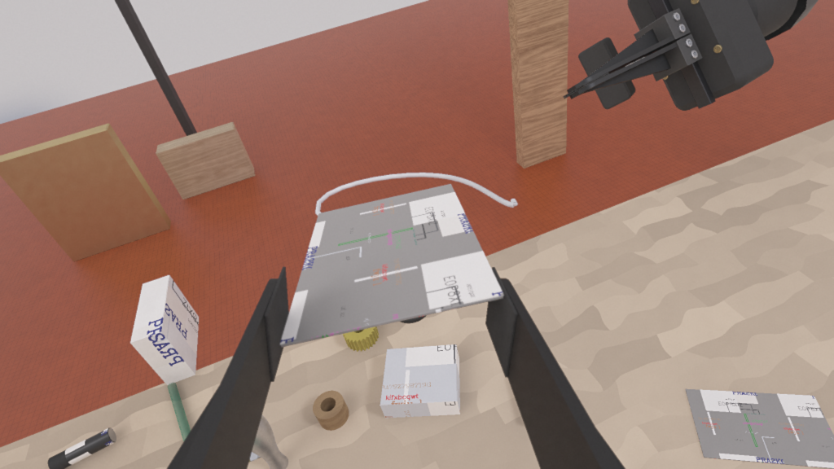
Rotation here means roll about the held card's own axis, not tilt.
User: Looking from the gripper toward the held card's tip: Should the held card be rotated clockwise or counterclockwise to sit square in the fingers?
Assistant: Clockwise
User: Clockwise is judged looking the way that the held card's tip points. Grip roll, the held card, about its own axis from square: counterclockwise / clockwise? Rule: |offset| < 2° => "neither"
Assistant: Counterclockwise
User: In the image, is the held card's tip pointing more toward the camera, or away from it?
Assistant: Away
